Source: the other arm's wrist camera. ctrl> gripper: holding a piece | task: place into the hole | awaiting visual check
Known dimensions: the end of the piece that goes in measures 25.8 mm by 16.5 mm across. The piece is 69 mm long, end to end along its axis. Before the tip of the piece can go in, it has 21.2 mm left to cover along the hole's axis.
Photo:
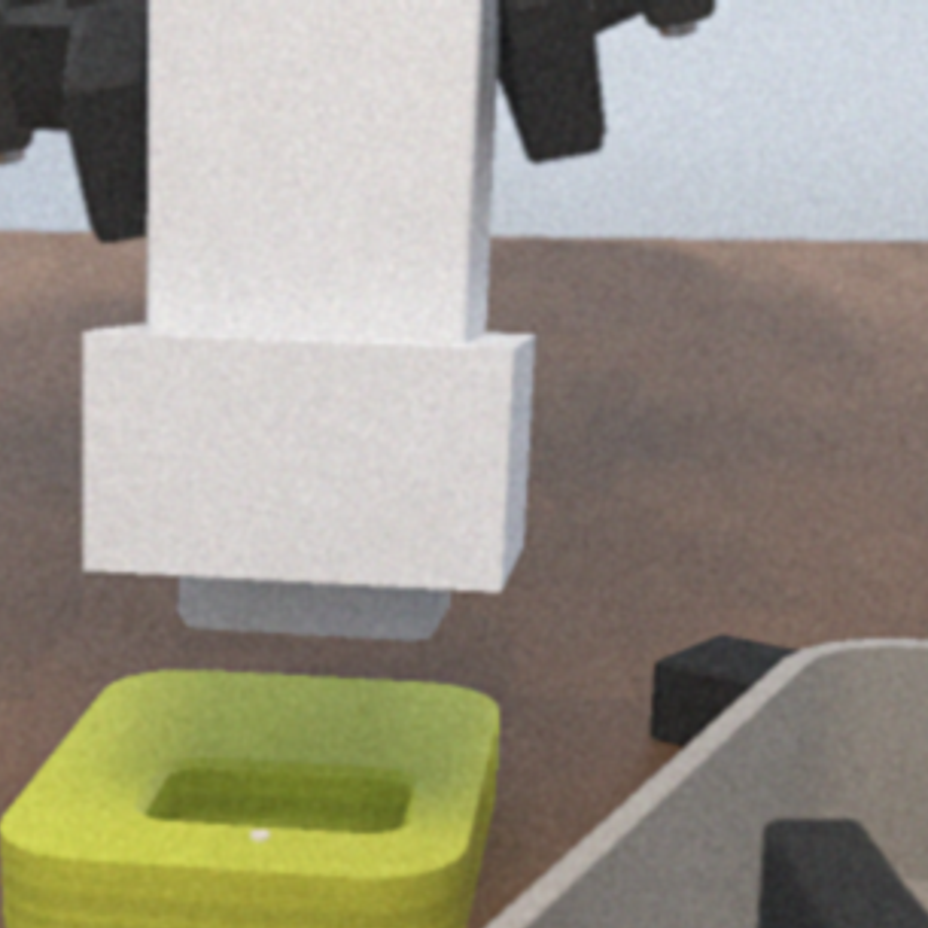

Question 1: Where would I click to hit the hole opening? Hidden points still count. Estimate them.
(281, 793)

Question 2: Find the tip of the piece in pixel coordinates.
(315, 621)

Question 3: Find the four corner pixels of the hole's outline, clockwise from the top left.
(173, 758), (417, 772), (398, 832), (137, 815)

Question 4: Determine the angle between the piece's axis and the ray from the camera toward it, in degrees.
81°

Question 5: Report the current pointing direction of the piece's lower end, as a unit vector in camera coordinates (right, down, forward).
[-0.03, 0.96, 0.28]

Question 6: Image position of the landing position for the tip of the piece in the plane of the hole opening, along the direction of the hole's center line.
(313, 817)

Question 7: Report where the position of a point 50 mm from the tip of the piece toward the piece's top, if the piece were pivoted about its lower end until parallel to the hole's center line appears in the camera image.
(319, 96)

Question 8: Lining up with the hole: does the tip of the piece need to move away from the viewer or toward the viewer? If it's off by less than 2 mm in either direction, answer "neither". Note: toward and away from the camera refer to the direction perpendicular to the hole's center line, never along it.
Away

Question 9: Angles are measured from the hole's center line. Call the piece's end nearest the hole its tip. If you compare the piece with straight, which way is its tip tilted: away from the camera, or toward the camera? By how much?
Toward the camera, 7 degrees

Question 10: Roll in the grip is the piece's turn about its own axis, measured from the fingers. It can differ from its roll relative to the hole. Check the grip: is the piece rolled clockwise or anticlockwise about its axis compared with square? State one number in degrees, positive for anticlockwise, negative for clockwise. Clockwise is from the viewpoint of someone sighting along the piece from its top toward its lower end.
-7

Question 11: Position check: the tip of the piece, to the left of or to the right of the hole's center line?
Right

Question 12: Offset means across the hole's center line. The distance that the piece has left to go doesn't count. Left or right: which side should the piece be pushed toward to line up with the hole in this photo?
left

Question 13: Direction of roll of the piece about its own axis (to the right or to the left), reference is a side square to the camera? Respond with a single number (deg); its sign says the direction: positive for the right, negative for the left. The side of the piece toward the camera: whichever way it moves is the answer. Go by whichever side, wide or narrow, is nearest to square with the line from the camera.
-9

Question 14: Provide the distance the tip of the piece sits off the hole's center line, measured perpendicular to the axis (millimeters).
7.8 mm
